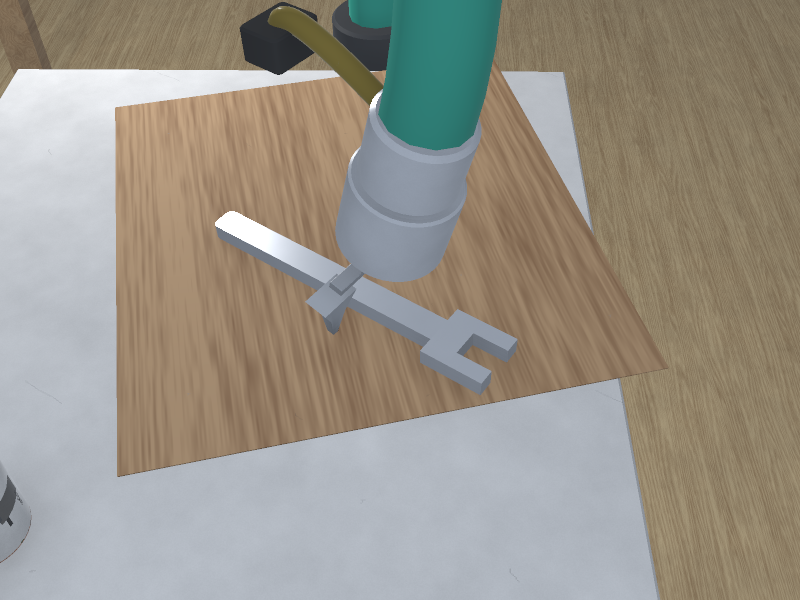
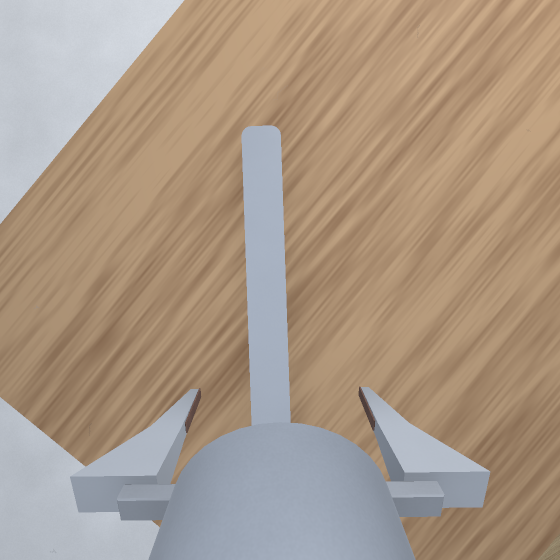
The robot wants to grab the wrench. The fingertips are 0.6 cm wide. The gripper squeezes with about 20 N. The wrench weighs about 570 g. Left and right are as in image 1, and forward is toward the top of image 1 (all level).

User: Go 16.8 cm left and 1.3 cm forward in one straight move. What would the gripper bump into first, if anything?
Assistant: The wrench
